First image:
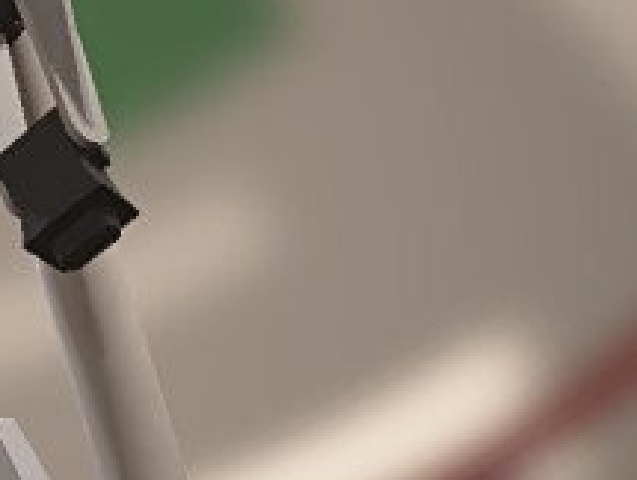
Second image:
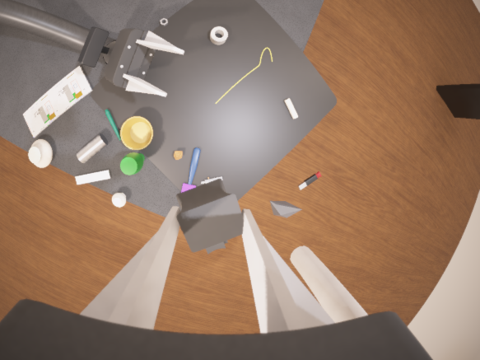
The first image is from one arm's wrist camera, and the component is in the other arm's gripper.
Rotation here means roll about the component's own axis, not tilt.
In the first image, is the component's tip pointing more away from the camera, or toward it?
toward
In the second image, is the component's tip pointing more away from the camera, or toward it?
away
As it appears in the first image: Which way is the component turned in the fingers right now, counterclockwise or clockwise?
clockwise
